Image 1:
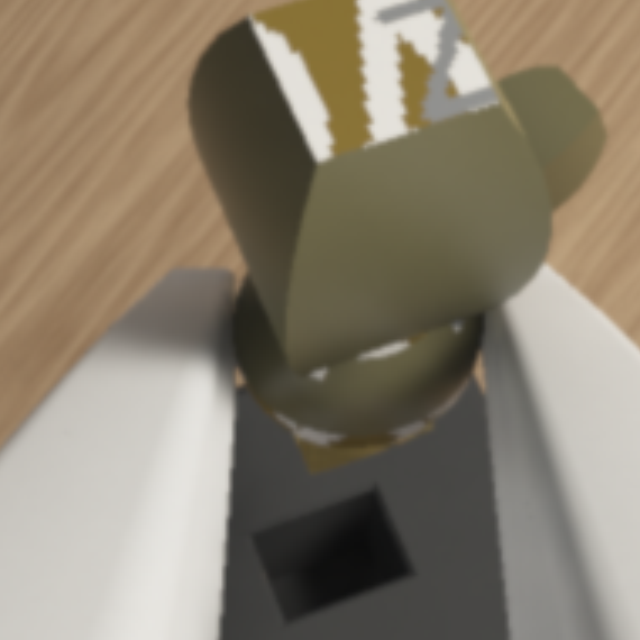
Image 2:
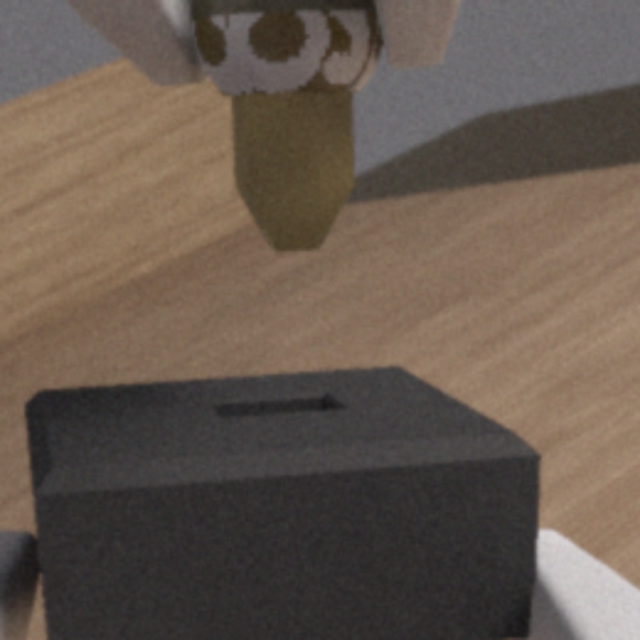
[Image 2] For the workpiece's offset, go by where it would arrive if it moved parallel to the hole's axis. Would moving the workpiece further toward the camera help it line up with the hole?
Yes

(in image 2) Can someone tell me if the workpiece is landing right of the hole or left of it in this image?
It's landing right of it.

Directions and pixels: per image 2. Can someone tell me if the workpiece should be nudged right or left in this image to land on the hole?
It should be nudged left.
